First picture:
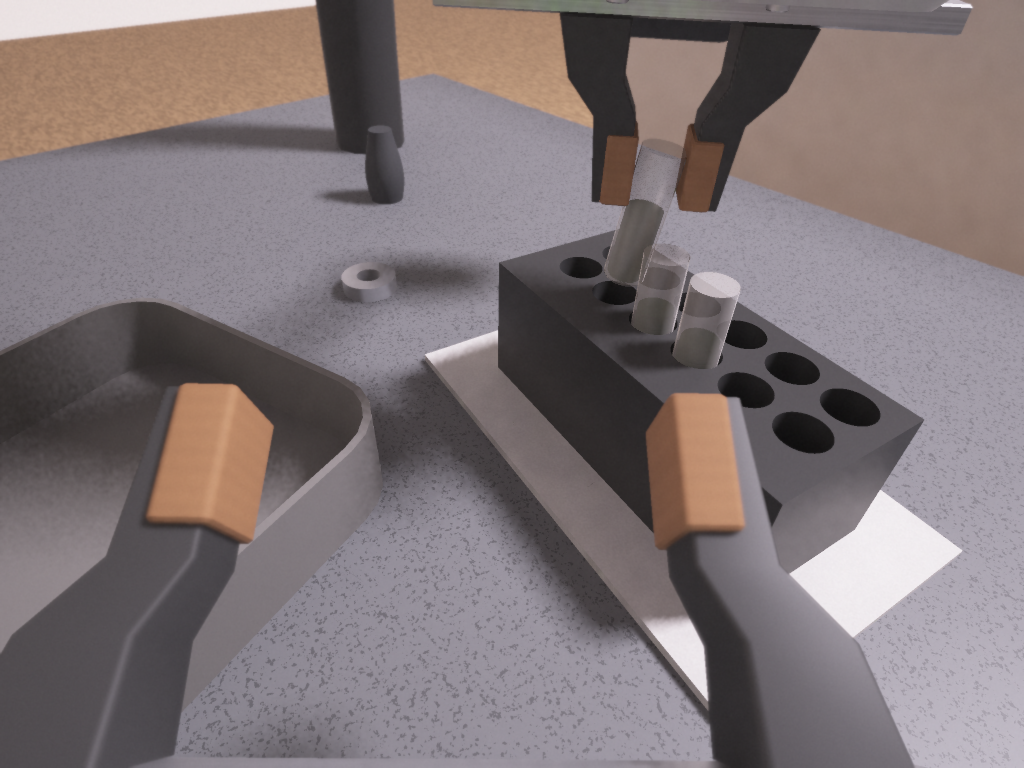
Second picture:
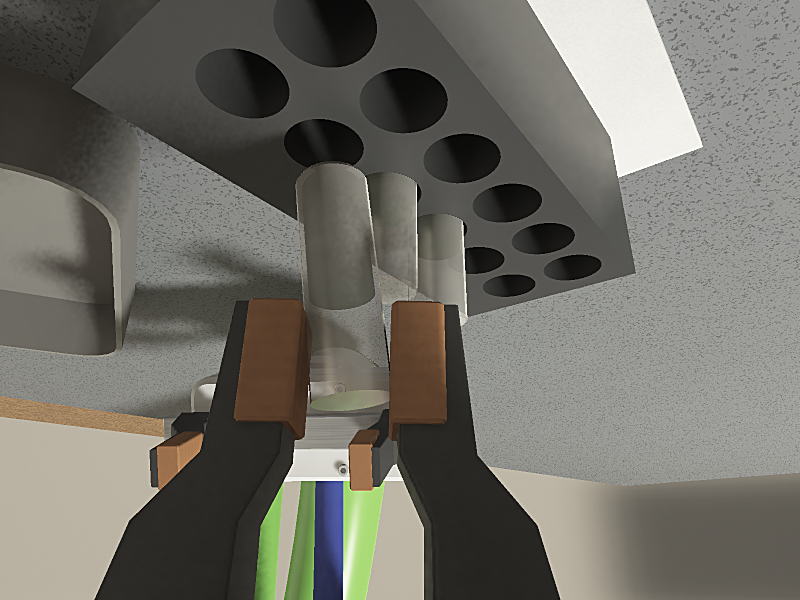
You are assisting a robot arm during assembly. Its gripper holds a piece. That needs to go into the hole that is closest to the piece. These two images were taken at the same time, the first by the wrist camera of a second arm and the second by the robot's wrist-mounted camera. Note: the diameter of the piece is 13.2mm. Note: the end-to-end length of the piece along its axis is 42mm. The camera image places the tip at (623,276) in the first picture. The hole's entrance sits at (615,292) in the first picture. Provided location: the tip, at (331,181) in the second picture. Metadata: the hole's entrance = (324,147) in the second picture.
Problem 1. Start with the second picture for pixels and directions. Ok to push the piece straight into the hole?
No. Swing the piece's tail end 8° to the left, pivoting on its tip. Move the piece 1.8 mm to the left and 0.9 mm toward the viewer. Then push it straight in.
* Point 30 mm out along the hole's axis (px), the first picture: (628,206)
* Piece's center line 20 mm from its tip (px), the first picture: (641,219)
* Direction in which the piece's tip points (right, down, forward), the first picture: [-0.16, 0.72, 0.67]
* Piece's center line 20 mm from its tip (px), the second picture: (340,277)
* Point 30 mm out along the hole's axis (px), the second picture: (312,290)
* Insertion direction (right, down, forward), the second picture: [0.01, -0.91, 0.41]
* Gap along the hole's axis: 7.0 mm
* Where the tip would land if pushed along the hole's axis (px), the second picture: (333,151)
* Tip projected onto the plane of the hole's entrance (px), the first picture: (620,294)
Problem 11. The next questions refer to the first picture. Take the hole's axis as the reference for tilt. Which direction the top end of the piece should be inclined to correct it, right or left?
It should be inclined to the left.
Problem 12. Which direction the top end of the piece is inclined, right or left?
It is inclined to the right.
